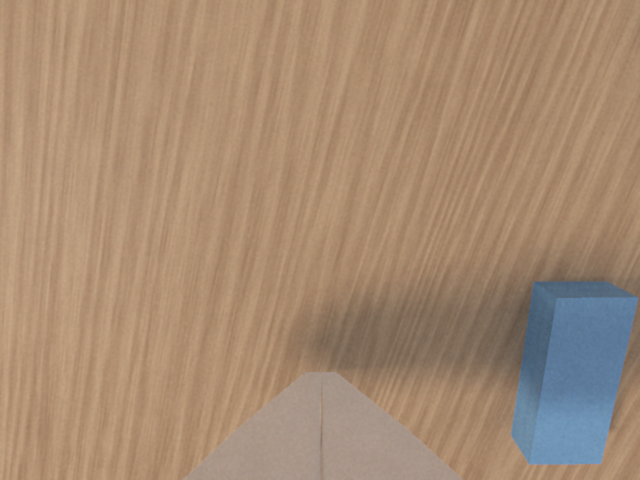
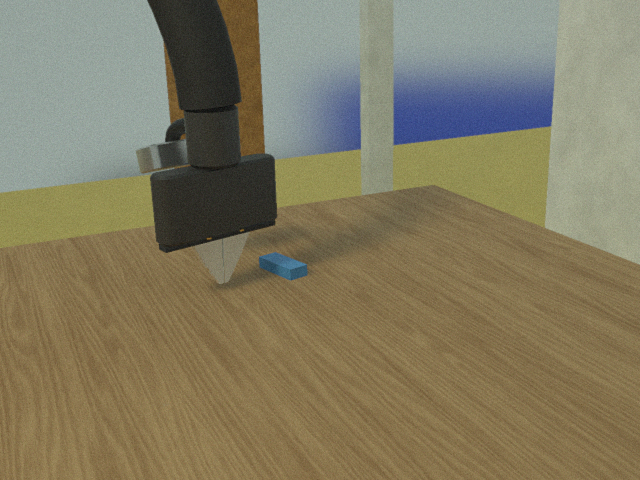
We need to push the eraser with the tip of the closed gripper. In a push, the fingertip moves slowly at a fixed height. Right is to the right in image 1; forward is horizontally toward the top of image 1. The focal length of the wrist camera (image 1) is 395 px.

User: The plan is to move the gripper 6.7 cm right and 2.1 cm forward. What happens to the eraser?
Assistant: It slides, and turns clockwise by about 30° (seen from above).

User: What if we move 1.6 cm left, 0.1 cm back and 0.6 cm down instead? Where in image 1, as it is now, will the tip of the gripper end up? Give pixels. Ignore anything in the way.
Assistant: (266, 369)
